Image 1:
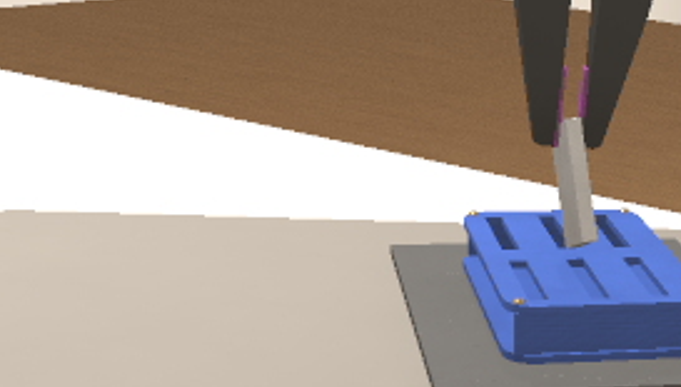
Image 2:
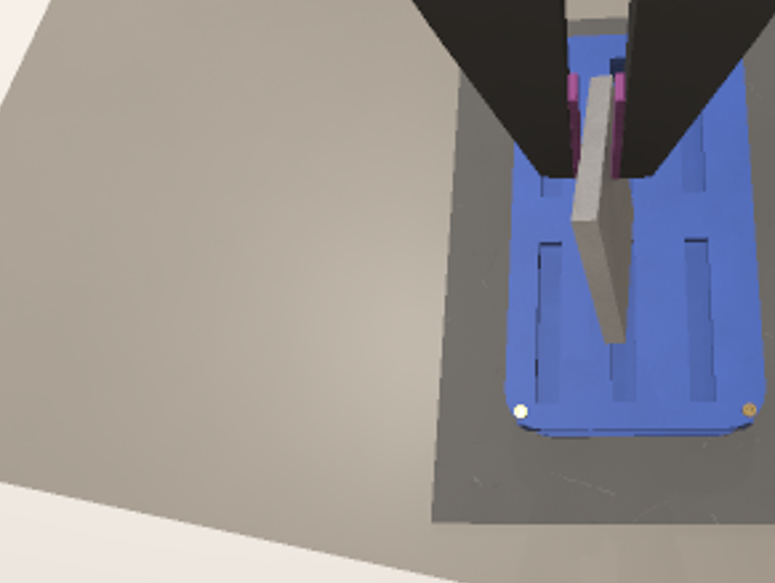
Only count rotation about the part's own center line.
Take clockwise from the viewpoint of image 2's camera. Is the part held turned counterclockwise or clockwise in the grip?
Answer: Clockwise
